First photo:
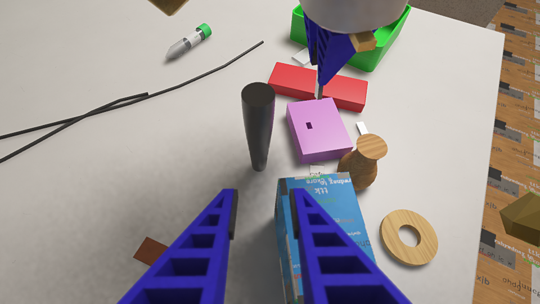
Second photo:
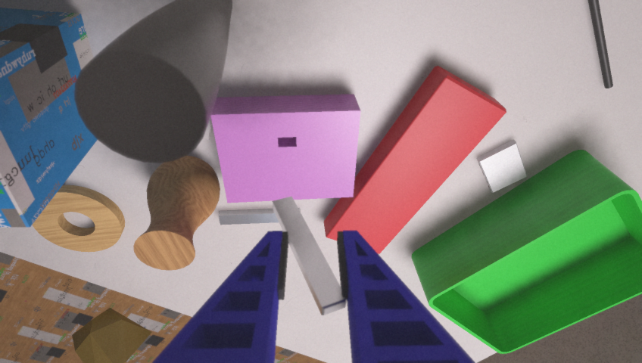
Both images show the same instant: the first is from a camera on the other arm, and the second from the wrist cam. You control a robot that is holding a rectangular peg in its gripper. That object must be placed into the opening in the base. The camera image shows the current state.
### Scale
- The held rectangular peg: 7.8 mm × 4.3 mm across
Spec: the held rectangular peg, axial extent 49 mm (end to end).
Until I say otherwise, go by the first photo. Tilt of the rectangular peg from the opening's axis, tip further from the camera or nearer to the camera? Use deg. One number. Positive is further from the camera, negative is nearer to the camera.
-16

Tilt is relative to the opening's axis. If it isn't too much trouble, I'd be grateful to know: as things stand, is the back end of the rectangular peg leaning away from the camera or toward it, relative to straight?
Away

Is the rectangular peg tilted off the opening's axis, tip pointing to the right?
yes

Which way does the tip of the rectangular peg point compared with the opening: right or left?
Right

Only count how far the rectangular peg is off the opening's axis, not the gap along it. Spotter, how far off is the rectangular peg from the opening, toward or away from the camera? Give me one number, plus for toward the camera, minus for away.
+2.1 mm

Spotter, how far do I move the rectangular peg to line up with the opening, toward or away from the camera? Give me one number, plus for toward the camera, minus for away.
-2.1 mm
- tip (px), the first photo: [318, 98]
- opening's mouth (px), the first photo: [309, 125]
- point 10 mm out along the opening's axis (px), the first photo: [310, 119]
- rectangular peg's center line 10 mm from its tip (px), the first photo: [319, 87]
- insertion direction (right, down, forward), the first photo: [-0.03, 0.54, 0.84]
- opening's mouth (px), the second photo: [287, 142]
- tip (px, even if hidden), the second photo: [281, 201]
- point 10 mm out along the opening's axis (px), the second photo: [287, 153]
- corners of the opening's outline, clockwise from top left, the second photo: [277, 137], [296, 136], [296, 146], [278, 147]
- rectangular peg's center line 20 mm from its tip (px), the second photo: [299, 237]
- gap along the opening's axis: 42.6 mm
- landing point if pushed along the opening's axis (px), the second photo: [281, 143]
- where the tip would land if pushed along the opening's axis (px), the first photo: [310, 127]
